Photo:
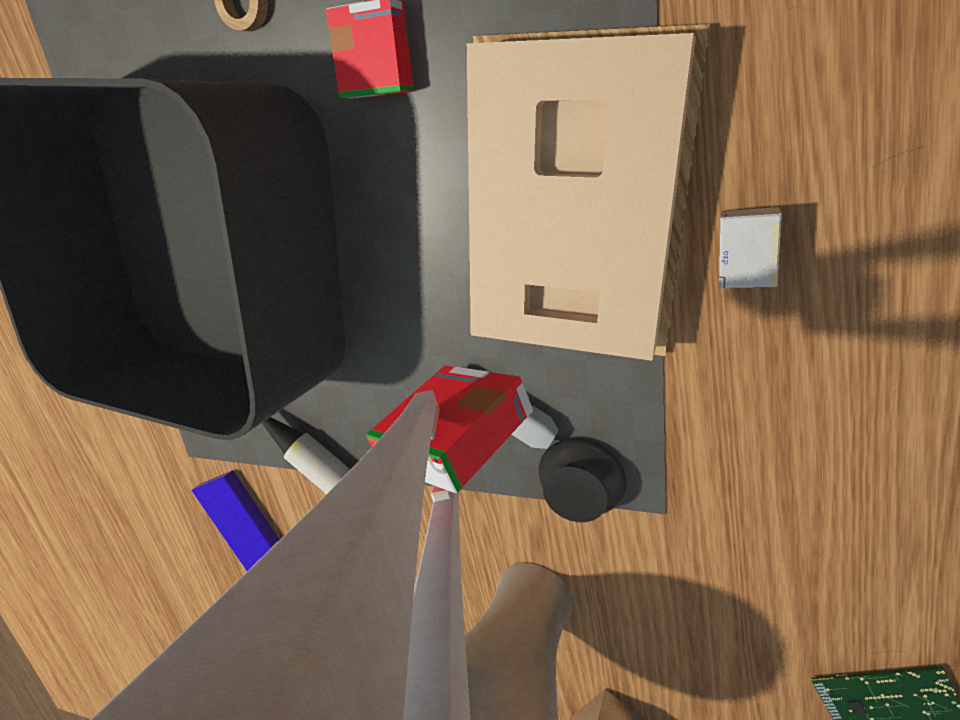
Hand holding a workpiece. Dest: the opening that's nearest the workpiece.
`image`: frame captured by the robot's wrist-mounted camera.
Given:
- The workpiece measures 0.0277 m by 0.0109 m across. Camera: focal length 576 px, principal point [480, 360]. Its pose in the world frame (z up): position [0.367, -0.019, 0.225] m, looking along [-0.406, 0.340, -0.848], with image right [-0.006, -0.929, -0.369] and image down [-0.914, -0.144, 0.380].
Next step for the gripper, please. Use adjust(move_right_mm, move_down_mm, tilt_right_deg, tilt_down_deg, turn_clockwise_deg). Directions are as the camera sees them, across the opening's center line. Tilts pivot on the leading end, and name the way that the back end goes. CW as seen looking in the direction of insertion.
adjust(0.0, 1.1, 17, -16, 14)

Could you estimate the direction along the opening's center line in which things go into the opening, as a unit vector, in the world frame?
[0.00, 0.00, -1.00]

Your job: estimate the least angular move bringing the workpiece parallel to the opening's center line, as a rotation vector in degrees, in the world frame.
[18, 17, 0]

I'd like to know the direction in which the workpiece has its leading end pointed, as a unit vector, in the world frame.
[0.28, -0.30, -0.91]

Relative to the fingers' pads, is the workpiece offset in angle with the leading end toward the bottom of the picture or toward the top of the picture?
up

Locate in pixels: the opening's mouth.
[560, 303]

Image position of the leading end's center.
[487, 386]

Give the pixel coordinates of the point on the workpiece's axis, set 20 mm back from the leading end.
[439, 433]

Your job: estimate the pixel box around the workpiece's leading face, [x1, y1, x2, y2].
[447, 365, 532, 408]

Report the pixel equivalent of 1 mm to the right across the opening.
2.6

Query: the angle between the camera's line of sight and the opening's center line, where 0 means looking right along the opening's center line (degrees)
23°

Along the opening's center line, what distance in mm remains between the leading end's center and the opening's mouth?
78.1 mm
